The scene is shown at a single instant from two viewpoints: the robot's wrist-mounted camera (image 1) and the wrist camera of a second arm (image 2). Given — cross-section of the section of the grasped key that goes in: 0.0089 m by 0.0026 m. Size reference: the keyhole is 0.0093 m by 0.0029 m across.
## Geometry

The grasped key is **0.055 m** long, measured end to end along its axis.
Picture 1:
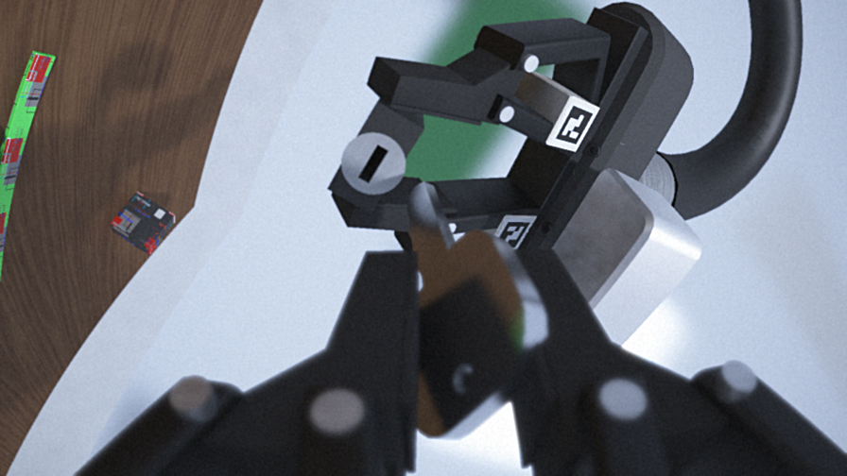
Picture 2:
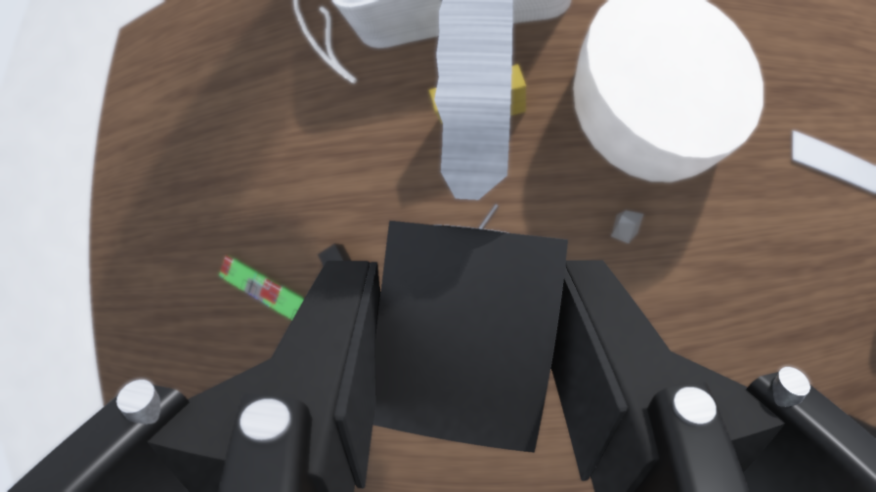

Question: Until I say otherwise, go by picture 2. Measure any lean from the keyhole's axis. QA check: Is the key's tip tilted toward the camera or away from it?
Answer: The tip is tilted 11° away from the camera.
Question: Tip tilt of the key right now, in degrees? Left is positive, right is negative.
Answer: -3°
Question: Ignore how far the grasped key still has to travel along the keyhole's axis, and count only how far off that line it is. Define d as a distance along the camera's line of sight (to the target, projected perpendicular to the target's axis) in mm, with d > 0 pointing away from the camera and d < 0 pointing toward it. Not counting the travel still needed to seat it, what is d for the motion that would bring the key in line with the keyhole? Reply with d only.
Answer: 11.6
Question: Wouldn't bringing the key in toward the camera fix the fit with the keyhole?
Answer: No
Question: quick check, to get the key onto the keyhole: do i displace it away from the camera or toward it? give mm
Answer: away from the camera, 11.6 mm
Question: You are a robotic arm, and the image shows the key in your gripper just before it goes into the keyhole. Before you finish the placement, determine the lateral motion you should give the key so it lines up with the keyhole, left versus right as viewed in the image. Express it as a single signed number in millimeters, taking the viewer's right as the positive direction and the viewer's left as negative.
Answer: +1.3 mm
